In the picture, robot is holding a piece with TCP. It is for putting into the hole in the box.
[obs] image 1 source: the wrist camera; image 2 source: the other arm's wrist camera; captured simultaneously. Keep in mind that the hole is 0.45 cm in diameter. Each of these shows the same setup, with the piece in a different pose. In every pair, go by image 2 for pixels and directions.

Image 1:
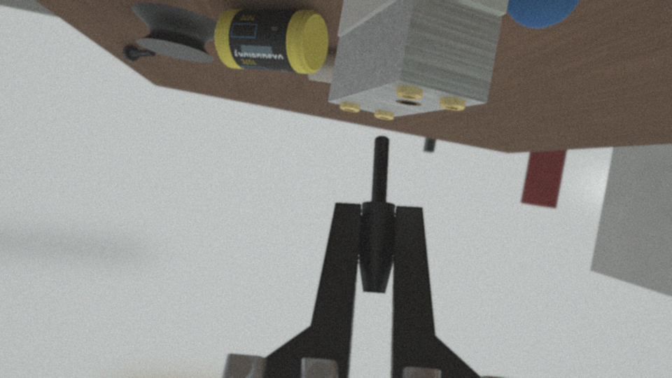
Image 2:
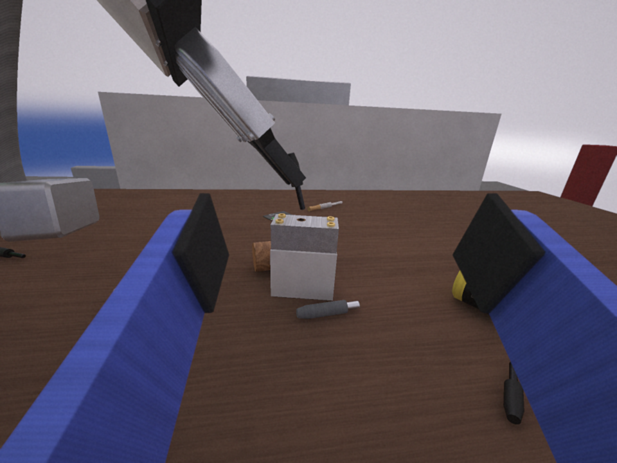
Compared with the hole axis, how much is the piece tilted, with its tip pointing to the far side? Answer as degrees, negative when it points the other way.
-2
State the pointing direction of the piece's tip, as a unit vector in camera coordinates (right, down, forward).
[0.21, 0.91, 0.35]

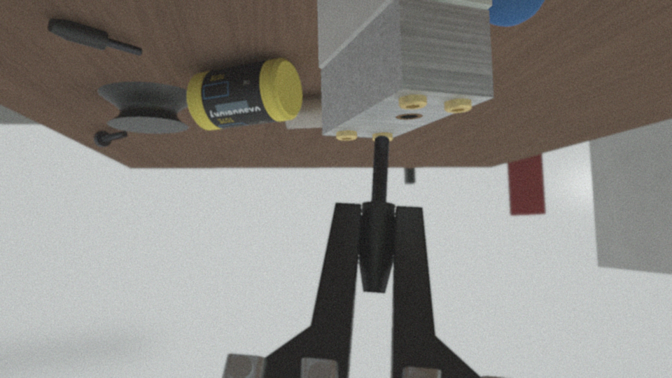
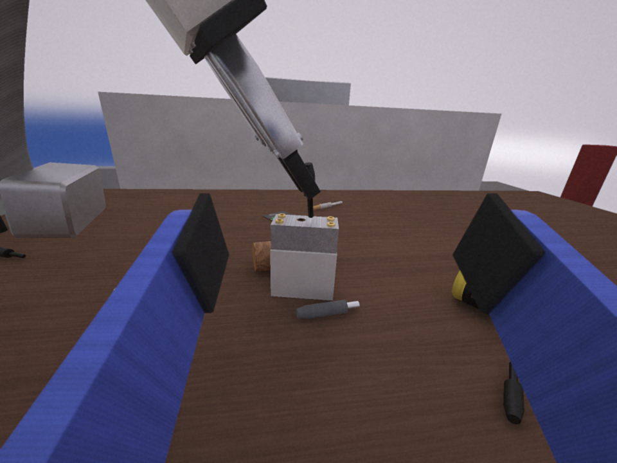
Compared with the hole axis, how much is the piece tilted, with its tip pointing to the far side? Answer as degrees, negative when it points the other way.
+7
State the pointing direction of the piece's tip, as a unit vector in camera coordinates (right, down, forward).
[0.05, 0.86, 0.50]

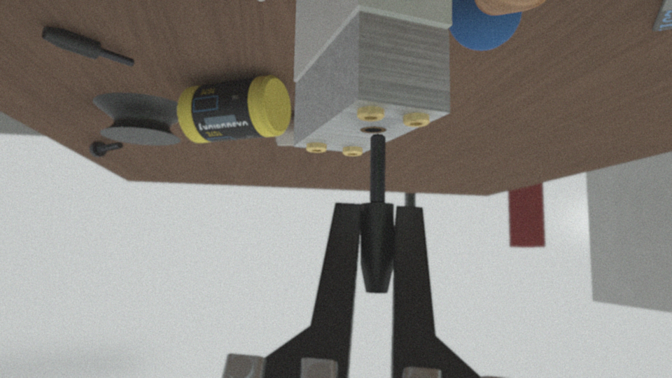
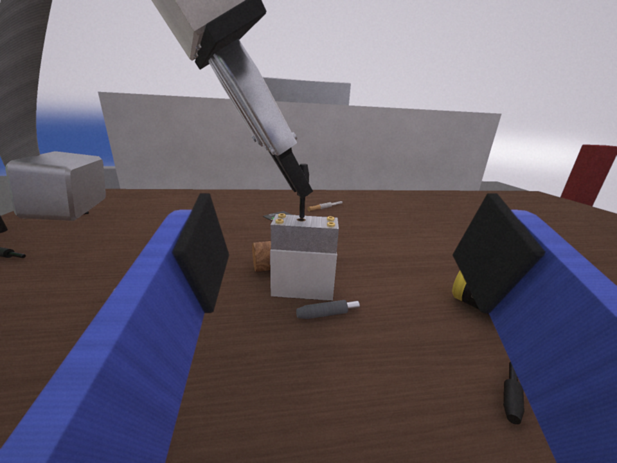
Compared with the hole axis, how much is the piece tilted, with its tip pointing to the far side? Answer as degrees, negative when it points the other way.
0
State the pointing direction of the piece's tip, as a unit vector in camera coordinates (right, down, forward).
[-0.04, 0.92, 0.39]

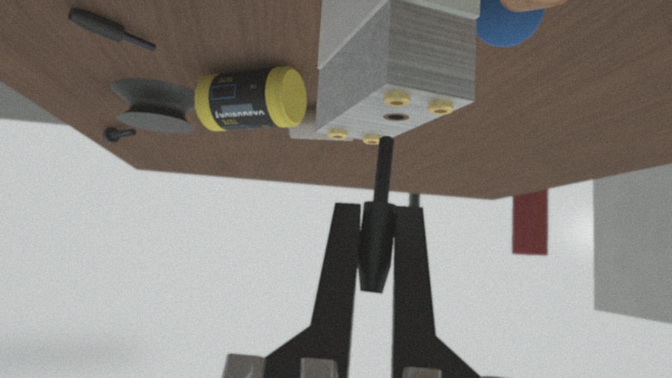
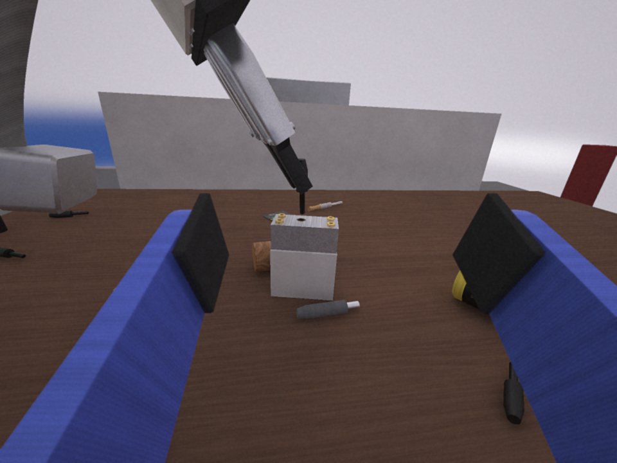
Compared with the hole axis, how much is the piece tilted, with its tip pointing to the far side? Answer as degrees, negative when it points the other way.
+4
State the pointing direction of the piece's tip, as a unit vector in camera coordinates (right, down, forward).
[0.01, 0.89, 0.46]

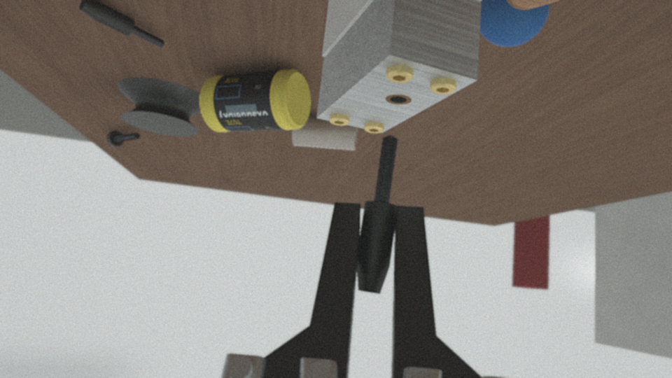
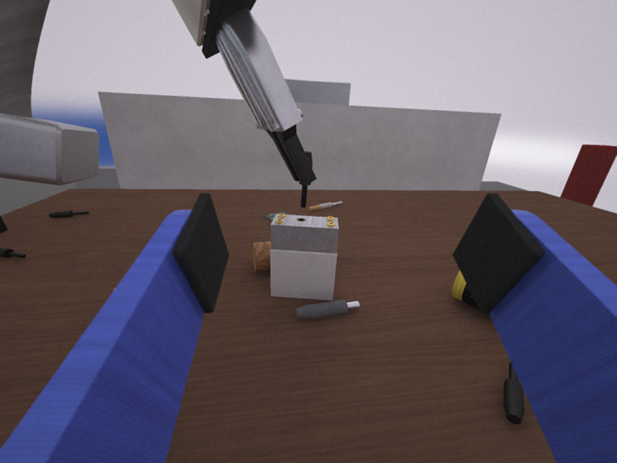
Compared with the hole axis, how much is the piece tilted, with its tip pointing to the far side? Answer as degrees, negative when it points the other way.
+2
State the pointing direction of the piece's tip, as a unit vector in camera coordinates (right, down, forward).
[-0.08, 0.90, 0.42]
